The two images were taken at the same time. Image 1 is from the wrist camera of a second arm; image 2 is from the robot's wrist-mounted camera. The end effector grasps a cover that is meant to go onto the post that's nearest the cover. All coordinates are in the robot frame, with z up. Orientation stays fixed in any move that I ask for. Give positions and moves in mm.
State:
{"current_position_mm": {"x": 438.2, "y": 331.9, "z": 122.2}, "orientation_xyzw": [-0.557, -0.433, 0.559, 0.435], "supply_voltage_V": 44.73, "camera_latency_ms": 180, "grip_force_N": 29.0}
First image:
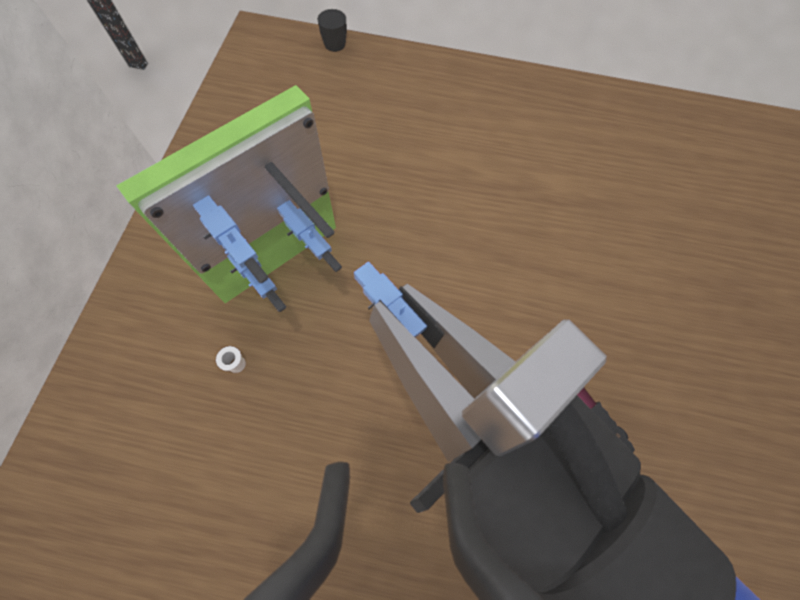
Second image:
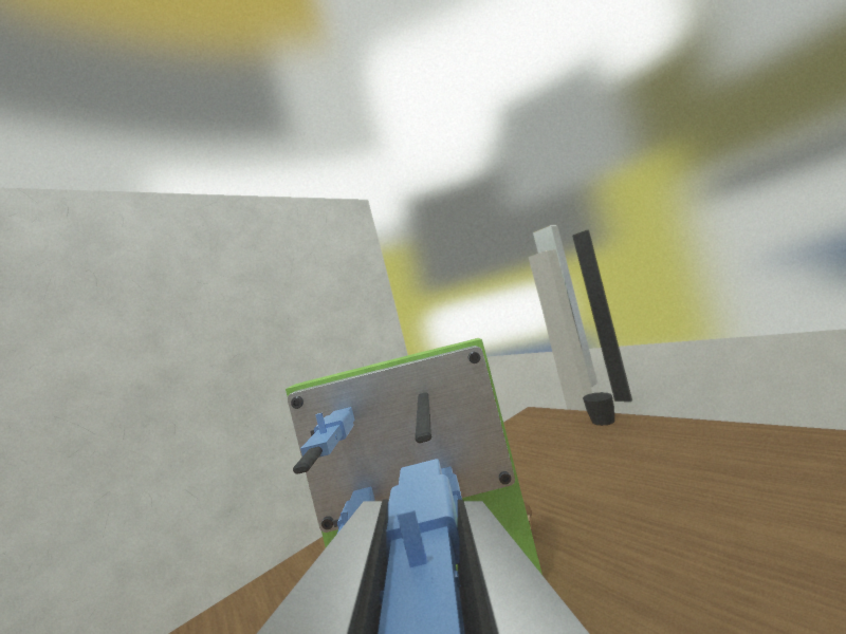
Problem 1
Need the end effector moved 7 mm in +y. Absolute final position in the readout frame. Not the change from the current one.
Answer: {"x": 438.2, "y": 338.9, "z": 122.2}
